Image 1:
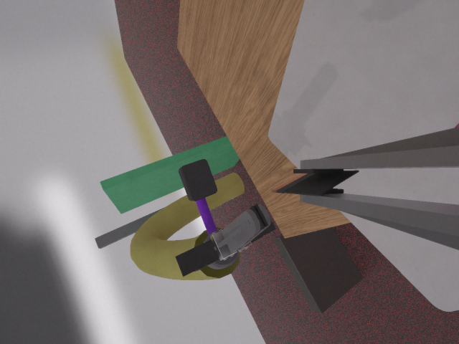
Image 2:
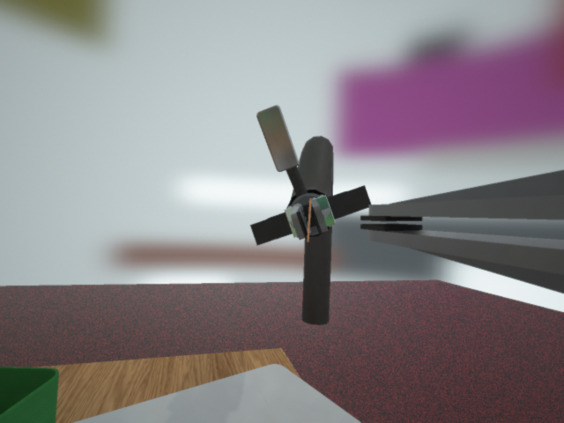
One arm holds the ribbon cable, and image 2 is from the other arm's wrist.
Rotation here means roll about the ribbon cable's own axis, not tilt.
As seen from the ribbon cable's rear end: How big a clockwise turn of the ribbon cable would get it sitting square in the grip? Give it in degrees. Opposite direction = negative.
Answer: 22.7
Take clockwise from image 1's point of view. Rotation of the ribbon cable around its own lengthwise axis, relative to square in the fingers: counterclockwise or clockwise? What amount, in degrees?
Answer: 22.7° counterclockwise
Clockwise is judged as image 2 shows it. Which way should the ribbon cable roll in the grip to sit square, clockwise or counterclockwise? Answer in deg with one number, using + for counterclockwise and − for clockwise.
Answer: 22.7
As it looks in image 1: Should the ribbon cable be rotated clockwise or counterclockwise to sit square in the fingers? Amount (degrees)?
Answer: 22.7° clockwise
